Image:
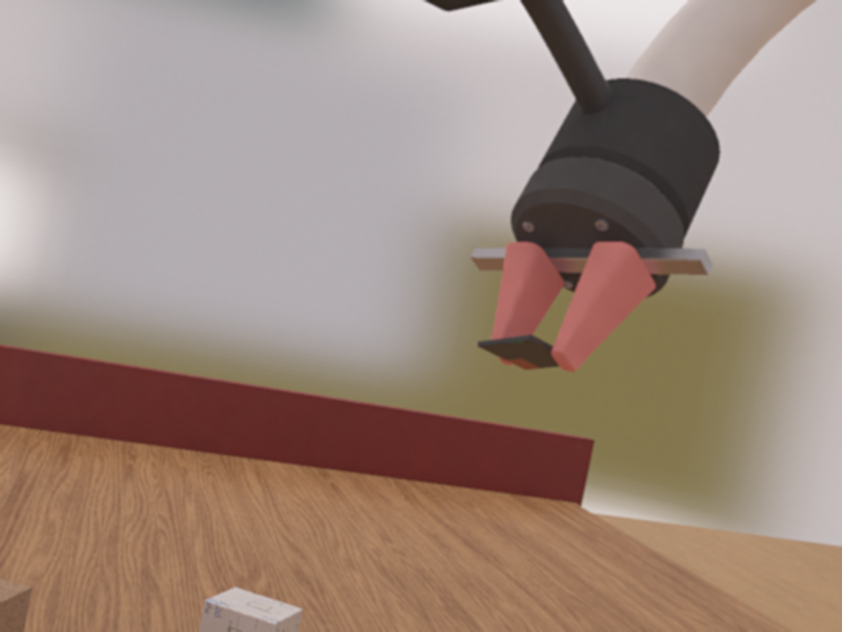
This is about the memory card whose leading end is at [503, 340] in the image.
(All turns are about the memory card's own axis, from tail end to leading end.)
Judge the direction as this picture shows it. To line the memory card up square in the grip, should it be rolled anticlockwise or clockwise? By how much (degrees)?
clockwise, 10.2°
